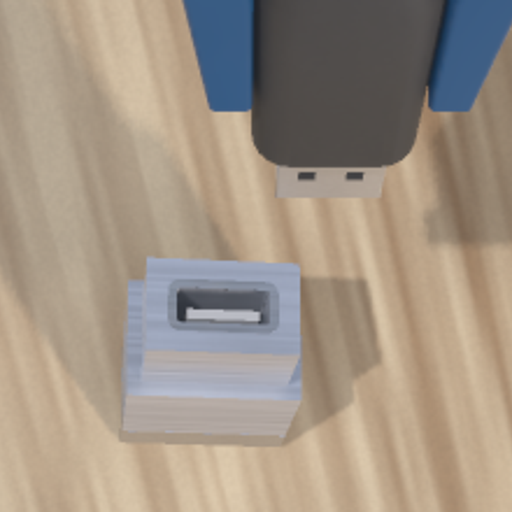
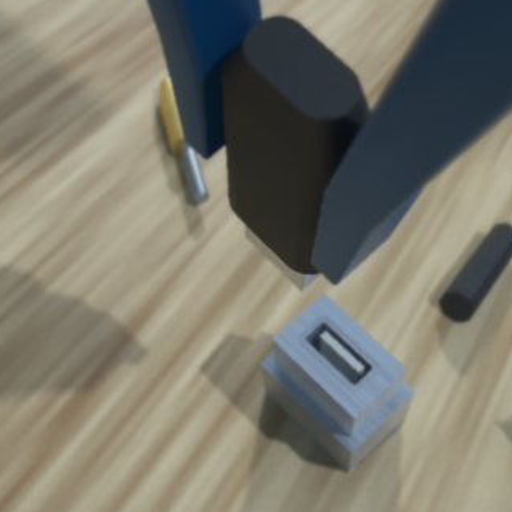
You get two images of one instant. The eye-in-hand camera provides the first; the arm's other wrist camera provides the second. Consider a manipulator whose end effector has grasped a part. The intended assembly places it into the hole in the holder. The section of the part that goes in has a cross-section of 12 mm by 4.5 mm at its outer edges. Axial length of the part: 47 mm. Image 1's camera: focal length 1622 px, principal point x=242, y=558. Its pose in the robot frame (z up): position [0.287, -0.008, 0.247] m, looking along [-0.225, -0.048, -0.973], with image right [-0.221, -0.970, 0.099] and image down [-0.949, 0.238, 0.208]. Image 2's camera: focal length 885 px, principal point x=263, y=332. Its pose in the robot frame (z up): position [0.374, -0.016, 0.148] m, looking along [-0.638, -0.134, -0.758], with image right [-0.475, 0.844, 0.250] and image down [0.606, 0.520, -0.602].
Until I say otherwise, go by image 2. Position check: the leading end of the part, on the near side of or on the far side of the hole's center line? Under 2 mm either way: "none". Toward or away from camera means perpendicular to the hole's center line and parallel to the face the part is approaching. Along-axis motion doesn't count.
Far side
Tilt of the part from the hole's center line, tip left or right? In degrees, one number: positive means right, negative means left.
-4
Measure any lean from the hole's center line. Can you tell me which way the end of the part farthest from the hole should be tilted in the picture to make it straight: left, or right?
Left
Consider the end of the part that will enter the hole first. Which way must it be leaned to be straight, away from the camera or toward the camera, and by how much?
Toward the camera, 5°
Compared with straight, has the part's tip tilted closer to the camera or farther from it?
Farther from the camera.
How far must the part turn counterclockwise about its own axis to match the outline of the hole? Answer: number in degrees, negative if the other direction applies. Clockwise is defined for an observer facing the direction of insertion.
0
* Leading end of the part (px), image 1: x=327, y=180
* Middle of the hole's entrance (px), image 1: x=223, y=306
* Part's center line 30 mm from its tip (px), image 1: x=343, y=40
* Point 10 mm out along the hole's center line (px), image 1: x=231, y=277
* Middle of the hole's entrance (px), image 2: x=338, y=353
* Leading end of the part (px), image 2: x=283, y=254
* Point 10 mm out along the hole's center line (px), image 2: x=340, y=332
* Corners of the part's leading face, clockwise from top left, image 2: x=243, y=235, x=266, y=216, x=323, y=272, x=301, y=292
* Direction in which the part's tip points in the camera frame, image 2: [-0.01, 0.28, 0.96]
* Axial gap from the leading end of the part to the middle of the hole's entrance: 3.13 cm
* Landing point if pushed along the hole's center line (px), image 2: x=288, y=332
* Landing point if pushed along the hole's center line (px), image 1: x=290, y=284
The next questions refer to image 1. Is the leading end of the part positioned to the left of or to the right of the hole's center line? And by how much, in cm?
Right, 0.75 cm
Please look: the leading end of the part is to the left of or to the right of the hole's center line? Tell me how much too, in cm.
Right, 0.75 cm
